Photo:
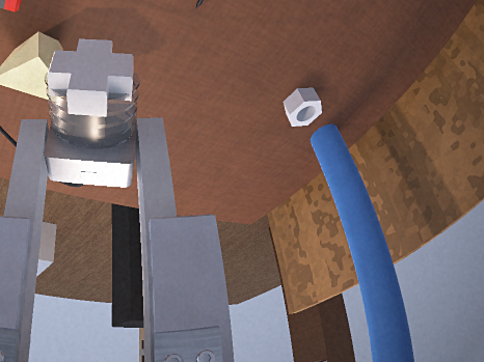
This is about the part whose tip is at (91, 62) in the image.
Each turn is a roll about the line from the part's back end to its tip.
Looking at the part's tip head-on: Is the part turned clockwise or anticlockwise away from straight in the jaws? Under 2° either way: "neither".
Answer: Clockwise
